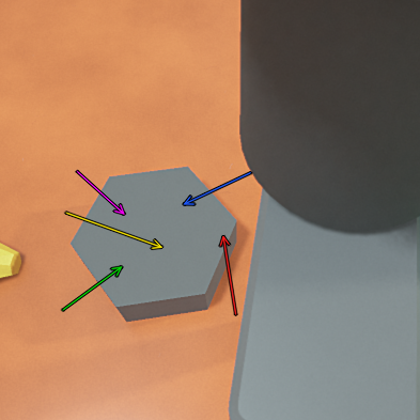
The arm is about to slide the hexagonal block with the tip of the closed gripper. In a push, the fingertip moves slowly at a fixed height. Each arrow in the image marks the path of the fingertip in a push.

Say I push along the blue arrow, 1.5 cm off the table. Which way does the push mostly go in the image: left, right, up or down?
left

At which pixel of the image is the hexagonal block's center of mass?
(157, 242)

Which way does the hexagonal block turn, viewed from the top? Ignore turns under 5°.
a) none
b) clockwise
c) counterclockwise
c
